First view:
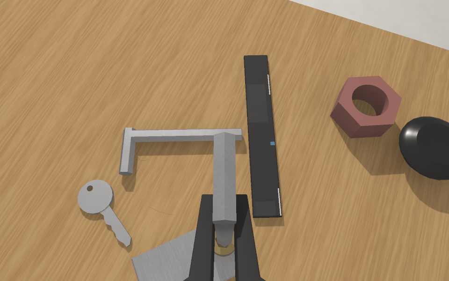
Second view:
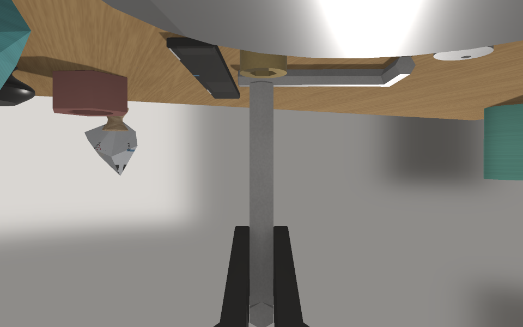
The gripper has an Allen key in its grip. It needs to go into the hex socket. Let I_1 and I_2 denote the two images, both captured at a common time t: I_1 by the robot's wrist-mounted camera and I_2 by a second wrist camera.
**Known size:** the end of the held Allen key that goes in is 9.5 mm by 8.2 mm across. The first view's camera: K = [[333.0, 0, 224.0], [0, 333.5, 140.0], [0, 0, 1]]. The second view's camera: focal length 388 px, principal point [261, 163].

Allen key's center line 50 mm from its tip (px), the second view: [261, 225]
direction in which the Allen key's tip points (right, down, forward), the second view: [0.00, -1.00, -0.01]
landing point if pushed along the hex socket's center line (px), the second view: [261, 73]

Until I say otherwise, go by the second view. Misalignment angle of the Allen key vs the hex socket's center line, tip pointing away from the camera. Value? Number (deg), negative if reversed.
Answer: 0

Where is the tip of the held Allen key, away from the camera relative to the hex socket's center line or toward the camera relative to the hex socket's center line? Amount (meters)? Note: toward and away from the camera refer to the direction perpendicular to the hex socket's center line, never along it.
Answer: 0.000 m
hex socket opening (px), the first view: [223, 239]
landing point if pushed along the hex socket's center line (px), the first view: [224, 239]
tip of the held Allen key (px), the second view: [261, 83]
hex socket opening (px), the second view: [263, 73]
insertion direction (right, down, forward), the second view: [0.00, -1.00, -0.01]
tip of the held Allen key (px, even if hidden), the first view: [224, 238]
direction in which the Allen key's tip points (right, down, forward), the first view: [0.00, 0.40, 0.92]
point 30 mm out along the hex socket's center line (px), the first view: [223, 232]
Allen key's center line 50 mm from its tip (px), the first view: [224, 223]
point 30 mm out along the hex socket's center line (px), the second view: [263, 159]
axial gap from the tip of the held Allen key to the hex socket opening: 0.003 m

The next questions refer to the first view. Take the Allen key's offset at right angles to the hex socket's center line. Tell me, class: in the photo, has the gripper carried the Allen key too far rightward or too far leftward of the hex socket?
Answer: It has carried it too far rightward.
